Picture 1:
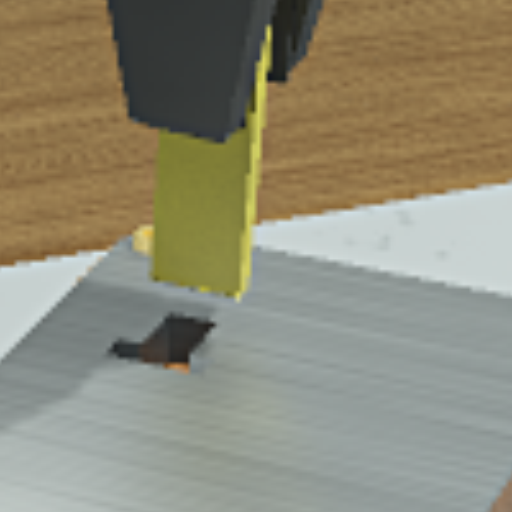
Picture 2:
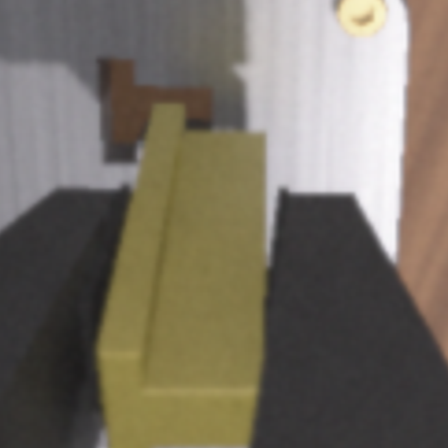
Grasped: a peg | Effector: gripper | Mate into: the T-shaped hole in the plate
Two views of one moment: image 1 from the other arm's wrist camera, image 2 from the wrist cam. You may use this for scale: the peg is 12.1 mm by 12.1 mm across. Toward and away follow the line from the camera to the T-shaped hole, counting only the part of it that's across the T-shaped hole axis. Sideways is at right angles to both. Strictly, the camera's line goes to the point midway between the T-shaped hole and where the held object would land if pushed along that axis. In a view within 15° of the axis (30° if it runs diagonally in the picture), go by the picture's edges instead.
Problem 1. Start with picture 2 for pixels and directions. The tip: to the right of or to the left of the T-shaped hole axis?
Right
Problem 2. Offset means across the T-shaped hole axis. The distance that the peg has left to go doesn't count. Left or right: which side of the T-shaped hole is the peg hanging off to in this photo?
right
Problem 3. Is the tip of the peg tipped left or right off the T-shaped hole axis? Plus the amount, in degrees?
Left, 4°
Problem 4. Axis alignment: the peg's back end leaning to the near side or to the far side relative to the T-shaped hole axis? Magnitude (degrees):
0°
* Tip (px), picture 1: [212, 272]
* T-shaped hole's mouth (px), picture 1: [173, 341]
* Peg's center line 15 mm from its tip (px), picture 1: [220, 160]
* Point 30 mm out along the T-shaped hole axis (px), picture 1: [176, 119]
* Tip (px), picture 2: [211, 154]
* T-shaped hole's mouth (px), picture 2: [155, 113]
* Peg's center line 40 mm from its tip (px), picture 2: [190, 357]
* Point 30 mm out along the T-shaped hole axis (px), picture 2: [105, 228]
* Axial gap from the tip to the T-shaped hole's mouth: 6.7 mm
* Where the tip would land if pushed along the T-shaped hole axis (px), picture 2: [218, 131]
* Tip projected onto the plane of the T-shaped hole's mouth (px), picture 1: [210, 318]
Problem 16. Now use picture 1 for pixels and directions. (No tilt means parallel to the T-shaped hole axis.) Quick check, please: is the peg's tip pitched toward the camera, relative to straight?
Yes
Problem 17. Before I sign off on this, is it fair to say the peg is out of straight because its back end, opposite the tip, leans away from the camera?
Yes
